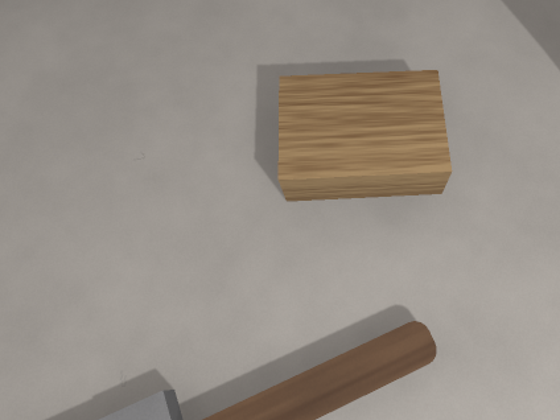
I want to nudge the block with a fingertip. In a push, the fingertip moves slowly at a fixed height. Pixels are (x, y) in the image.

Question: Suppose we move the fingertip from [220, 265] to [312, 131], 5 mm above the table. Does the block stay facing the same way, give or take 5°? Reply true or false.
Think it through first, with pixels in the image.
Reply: In the image, it goes mostly up.
The center of mass is at [361, 136]. Projected to the push's height, it's at [361, 143].
The push's line passes left of the center of mass.
Pushing up, left of the center of mass, turns it clockwise.
Answer: false
